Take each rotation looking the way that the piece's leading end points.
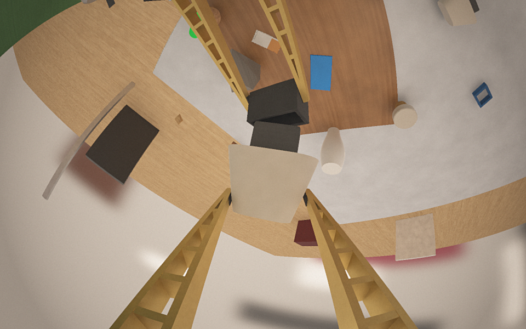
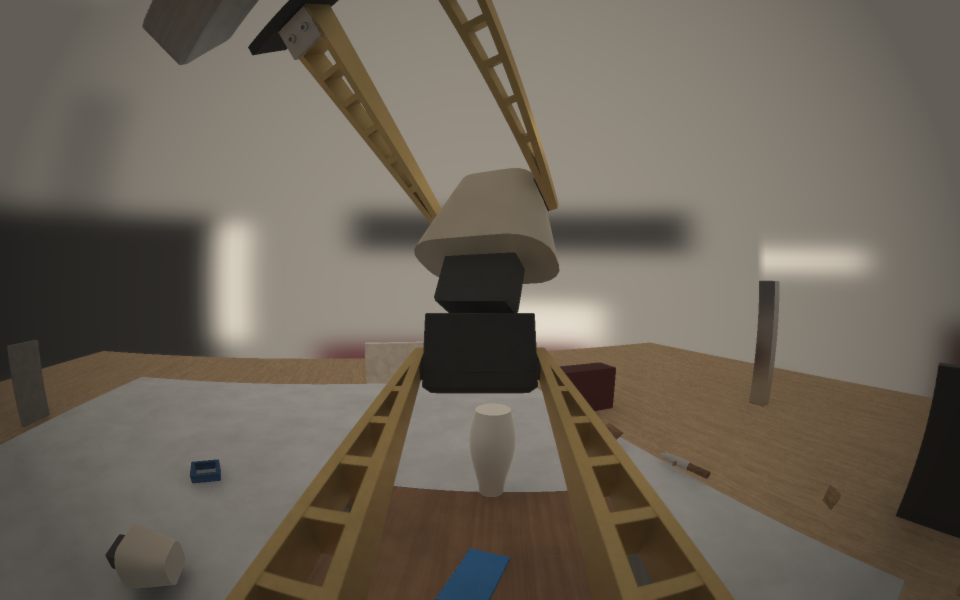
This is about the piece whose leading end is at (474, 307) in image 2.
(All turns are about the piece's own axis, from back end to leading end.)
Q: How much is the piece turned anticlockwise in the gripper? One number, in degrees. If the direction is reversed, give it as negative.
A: +9
